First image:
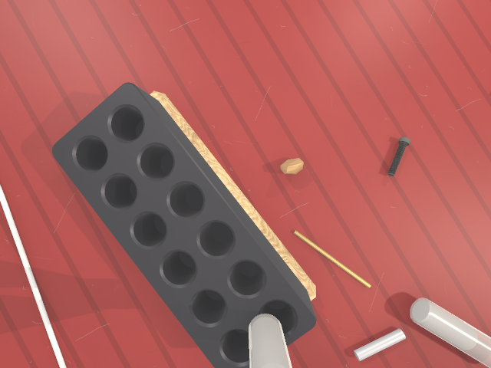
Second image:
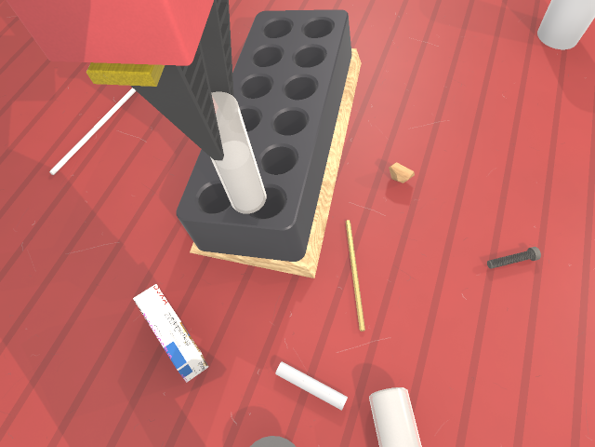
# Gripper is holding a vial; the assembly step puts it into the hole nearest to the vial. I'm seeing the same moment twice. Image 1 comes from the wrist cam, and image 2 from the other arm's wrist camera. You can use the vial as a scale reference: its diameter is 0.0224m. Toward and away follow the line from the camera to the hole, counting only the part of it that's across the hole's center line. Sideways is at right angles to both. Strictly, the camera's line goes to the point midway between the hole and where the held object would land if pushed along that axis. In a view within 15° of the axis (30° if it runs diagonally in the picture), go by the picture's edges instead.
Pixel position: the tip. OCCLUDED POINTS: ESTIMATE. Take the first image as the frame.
(265,329)
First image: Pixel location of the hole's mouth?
(277,319)
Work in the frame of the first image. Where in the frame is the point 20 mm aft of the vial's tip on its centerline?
(267,348)
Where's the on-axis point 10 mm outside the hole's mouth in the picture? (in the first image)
(278,327)
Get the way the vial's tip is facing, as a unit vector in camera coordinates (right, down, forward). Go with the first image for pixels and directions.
[-0.01, -0.04, 1.00]
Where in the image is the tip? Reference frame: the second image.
(248,198)
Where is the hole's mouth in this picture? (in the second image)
(265,201)
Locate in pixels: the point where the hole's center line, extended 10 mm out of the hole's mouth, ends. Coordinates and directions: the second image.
(262,191)
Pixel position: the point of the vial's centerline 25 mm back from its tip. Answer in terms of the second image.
(240,176)
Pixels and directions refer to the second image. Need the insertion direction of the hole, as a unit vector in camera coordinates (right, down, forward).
[0.17, 0.55, 0.82]
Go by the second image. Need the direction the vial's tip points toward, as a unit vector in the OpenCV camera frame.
[0.11, 0.48, 0.87]
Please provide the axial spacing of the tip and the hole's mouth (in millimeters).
1.1
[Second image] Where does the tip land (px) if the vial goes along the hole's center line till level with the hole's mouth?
(249,199)
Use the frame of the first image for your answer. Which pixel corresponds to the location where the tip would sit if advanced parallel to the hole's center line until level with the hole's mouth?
(265,328)
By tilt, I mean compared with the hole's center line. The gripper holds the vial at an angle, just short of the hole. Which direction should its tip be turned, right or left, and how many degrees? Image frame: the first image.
Right, 6 degrees
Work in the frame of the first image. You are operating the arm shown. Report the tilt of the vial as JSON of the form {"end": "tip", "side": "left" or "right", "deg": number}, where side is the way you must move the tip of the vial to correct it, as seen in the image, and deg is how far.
{"end": "tip", "side": "right", "deg": 6}
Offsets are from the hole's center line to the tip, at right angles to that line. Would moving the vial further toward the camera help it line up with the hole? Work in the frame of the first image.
Yes
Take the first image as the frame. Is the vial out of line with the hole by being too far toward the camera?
No
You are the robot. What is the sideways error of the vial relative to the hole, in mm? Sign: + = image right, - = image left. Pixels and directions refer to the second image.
-9.1 mm
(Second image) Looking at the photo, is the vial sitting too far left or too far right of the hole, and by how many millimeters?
Too far left, 9.1 mm
